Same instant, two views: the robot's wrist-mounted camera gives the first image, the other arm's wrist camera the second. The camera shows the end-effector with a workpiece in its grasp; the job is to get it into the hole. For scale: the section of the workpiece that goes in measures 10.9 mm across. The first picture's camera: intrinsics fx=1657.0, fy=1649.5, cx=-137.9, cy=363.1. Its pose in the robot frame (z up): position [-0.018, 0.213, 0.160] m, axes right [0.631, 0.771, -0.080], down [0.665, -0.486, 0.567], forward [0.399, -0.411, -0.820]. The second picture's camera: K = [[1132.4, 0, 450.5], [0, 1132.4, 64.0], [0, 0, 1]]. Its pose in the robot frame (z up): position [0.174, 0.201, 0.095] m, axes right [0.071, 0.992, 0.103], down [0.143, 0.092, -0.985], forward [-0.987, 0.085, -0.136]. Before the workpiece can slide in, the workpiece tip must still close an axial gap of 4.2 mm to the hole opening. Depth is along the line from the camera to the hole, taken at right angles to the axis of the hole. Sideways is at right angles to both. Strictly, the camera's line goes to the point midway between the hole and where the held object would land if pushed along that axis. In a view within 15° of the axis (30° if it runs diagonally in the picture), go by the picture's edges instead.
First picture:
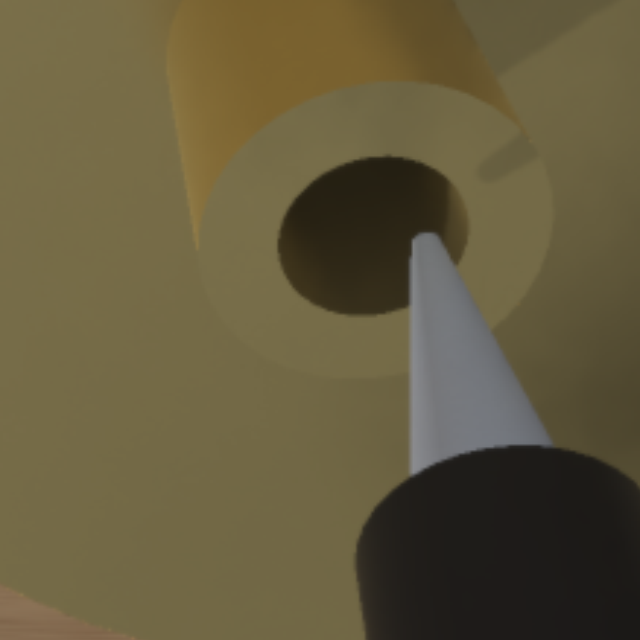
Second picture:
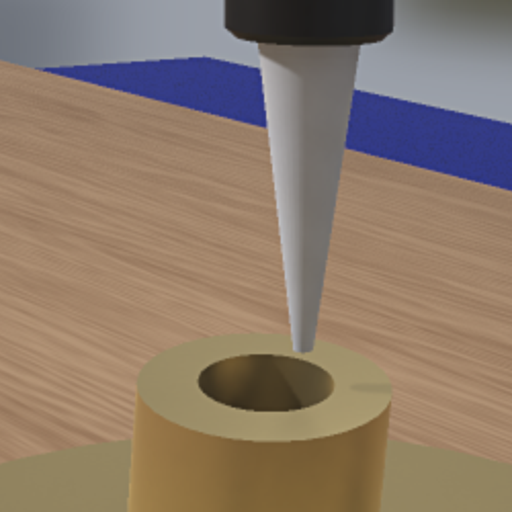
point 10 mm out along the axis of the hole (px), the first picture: [395, 305]
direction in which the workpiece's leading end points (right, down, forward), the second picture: [-0.04, 0.99, 0.14]
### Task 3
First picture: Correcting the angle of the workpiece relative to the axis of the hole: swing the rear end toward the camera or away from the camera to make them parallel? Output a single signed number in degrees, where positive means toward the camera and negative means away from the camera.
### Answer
+1
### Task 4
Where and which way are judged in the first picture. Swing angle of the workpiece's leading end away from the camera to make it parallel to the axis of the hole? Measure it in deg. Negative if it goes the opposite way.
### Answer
+1
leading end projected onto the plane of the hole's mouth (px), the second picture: [300, 385]
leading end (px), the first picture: [426, 244]
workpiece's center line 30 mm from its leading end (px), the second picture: [308, 78]
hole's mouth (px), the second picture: [266, 381]
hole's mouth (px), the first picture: [372, 238]
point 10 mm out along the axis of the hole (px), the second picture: [274, 294]
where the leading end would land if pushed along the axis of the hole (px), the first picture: [415, 217]
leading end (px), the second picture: [303, 348]
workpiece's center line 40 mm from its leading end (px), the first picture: [519, 610]
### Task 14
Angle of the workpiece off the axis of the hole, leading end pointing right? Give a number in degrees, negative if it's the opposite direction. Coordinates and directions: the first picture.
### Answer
+4
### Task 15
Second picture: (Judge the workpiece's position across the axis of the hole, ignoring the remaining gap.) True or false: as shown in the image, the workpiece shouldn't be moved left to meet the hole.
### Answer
False
